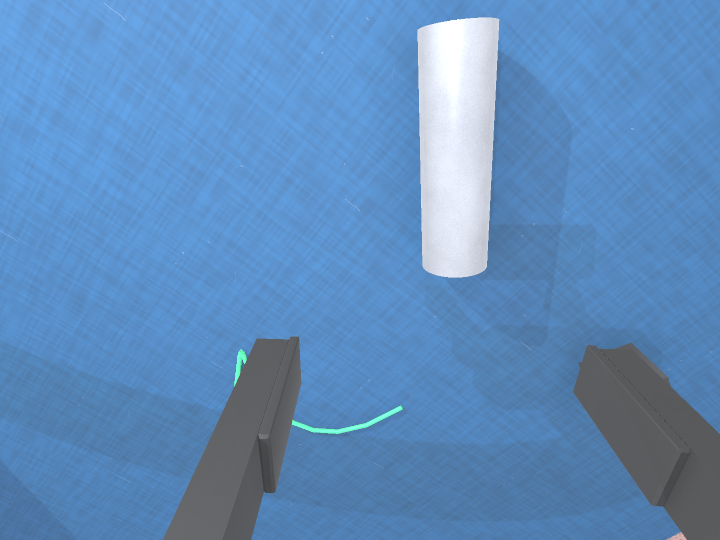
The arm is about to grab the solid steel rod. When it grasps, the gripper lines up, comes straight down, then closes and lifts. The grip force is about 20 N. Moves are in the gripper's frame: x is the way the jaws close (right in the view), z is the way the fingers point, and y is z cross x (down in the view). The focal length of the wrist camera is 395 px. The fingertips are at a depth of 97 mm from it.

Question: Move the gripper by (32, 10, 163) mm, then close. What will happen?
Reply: It swings in the fingers, since they grip too far from its center of mass.

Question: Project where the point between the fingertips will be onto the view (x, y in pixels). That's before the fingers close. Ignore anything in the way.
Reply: (446, 219)

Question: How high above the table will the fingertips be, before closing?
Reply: 17 mm
